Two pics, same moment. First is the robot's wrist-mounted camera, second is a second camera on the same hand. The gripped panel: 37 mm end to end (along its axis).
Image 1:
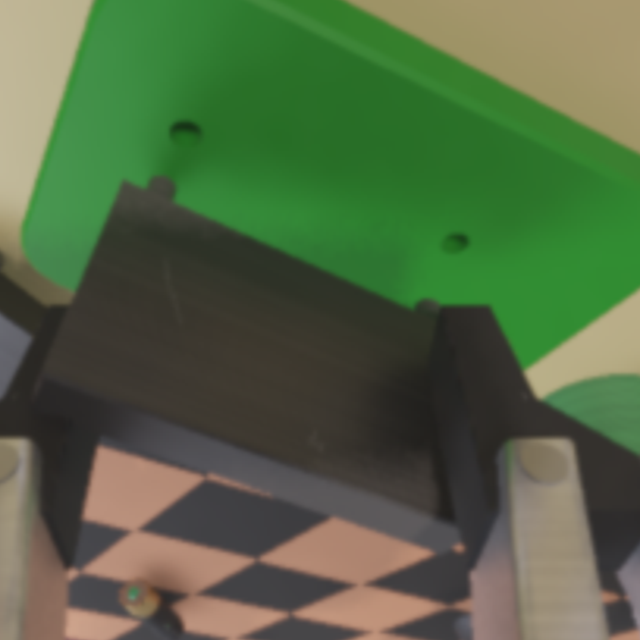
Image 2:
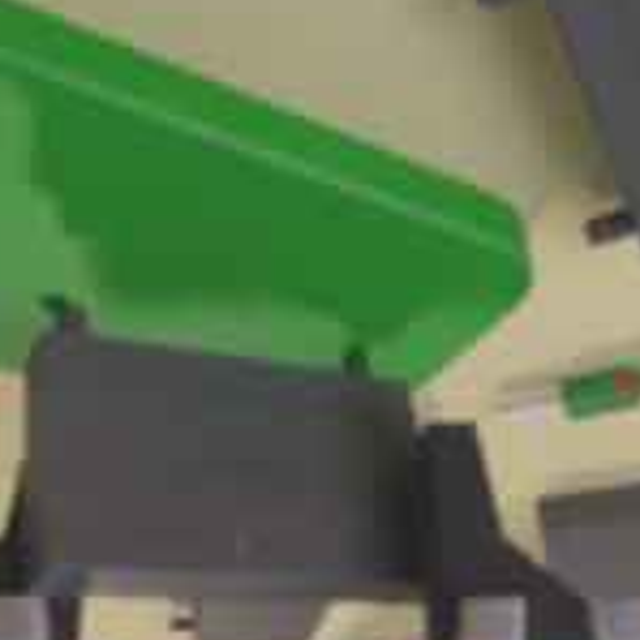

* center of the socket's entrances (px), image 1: [330, 193]
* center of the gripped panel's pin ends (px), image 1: [302, 247]
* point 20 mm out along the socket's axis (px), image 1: [337, 306]
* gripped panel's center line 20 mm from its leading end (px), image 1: [284, 358]
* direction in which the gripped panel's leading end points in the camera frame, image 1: [0.14, -0.77, 0.62]
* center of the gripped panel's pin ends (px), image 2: [222, 332]
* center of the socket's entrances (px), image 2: [198, 344]
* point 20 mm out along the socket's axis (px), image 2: [193, 467]
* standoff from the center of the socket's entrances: 3.2 mm
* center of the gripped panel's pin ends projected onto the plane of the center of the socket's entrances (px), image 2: [222, 314]
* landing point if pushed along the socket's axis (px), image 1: [301, 231]
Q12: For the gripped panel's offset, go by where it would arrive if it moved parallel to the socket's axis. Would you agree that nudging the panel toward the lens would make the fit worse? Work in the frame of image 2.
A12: Yes
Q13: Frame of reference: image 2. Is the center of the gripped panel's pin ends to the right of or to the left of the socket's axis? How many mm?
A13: 3.3 mm right
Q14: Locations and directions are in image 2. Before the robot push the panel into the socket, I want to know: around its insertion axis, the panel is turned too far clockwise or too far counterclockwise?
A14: Too far counterclockwise
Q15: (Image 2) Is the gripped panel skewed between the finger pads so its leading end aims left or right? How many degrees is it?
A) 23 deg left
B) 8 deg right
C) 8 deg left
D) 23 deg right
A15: C
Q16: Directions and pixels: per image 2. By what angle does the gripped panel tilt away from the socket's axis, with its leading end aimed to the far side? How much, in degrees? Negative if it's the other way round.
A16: -2
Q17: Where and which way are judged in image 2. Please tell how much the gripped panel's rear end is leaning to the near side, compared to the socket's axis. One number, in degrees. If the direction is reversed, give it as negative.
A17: -2
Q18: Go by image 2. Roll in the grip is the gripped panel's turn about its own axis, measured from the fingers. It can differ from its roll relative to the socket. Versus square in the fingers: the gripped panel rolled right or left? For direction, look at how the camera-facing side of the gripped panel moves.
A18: right
